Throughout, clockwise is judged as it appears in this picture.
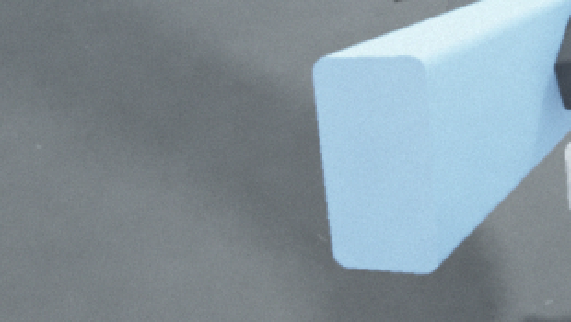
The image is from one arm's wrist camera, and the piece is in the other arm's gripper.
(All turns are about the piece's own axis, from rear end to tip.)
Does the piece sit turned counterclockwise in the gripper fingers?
no
